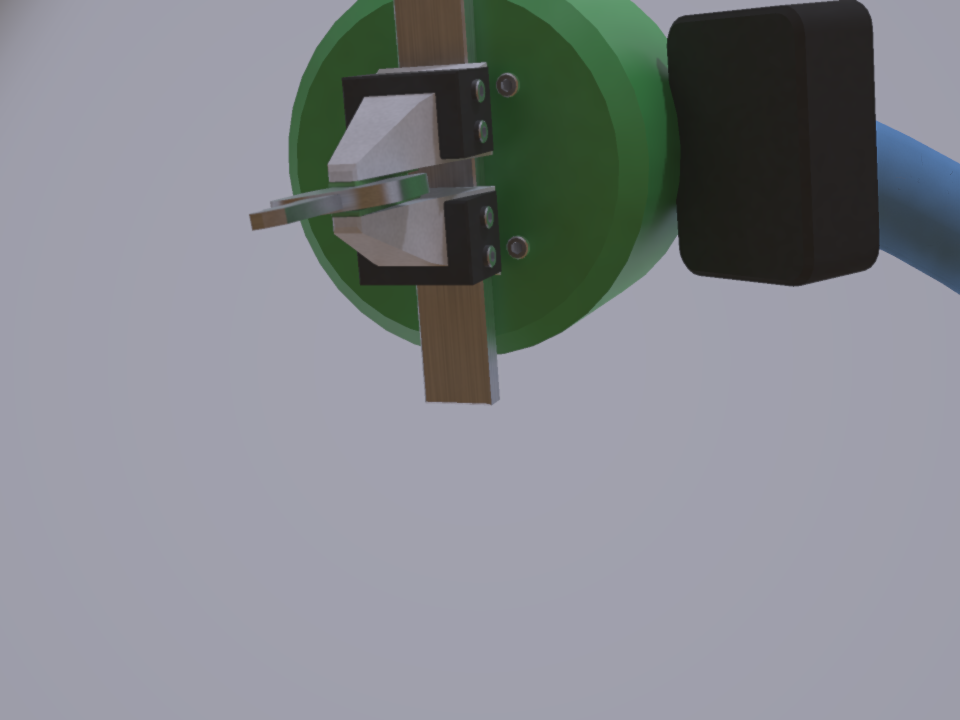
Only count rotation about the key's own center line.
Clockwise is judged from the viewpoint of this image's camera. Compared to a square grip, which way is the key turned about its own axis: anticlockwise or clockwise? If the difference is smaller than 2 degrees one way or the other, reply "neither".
anticlockwise

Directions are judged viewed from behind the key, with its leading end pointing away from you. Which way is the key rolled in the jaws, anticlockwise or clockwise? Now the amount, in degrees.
clockwise, 7 degrees

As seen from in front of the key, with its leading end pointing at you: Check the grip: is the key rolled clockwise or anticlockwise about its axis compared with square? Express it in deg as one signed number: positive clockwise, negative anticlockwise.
-7

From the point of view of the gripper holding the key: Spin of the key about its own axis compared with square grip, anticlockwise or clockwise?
clockwise
